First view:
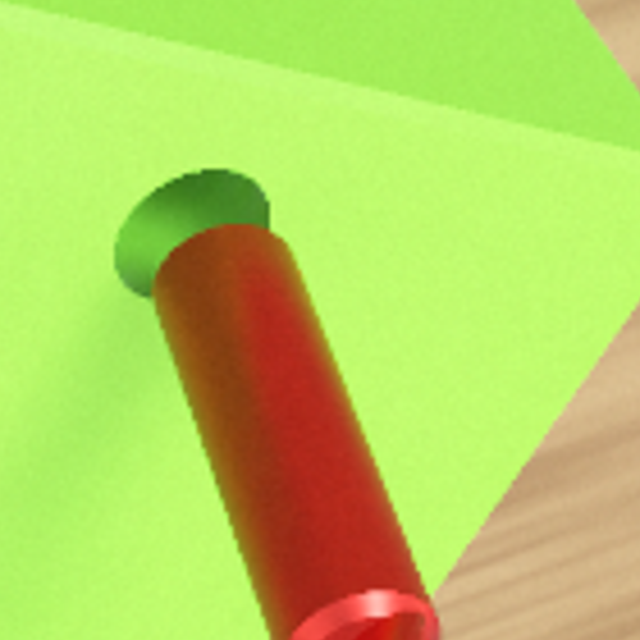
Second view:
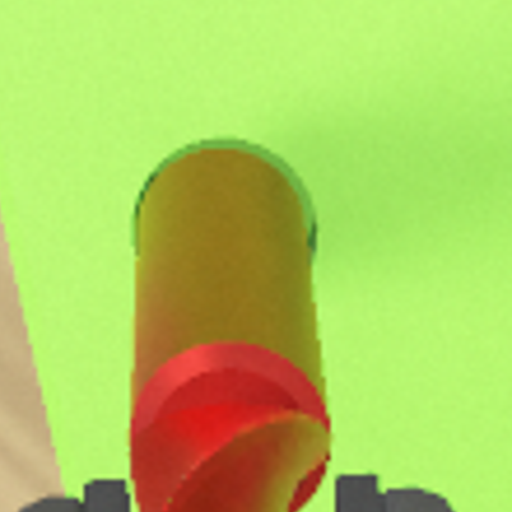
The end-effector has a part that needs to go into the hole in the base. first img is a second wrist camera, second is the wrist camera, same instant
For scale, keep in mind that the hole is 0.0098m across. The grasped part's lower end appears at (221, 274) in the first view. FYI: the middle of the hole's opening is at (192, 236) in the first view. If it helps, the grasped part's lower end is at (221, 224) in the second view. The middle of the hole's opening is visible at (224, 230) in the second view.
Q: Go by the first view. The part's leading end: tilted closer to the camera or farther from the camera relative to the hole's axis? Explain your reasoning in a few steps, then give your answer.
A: If it were straight, the part would be seen about 48° from end-on
It's seen about 42° from end-on
Its rear end leans 48 - 42 = 6° closer to the camera, so its leading end points farther from the camera
Answer: farther
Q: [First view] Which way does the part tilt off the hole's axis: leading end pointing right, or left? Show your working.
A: Leading end at (221, 274)
20 mm back along its center line: (310, 512)
If it were straight, that would be at (361, 515)
The difference has a component of 43.1 px left
At about 18.45 px/mm, that's 43.1 / 18.45 = 2.3 mm
Its rear end leans asin(2.3 / 20) = 7° that way, so its leading end points right
Answer: right
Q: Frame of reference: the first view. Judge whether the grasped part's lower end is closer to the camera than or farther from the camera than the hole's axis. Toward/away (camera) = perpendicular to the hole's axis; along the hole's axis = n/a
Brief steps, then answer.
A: Leading end at (221, 274), hole at (192, 236)
Gap along the axis ≈ 3.0 mm
Pushed straight in, it lands at (202, 240)
Its miss has a component of 8.1 px farther from the camera
Scale that way ≈ 11.94 px/mm
Offset = 8.1 / 11.94 = 0.7 mm
Answer: farther
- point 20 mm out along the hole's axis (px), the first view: (330, 474)
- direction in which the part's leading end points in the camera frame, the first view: [-0.28, -0.76, 0.59]
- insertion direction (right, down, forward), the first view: [-0.42, -0.75, 0.51]
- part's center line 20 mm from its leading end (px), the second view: (226, 356)
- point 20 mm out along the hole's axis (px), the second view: (204, 297)
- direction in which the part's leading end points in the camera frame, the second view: [0.05, -0.10, 0.99]
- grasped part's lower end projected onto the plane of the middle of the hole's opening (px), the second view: (223, 216)
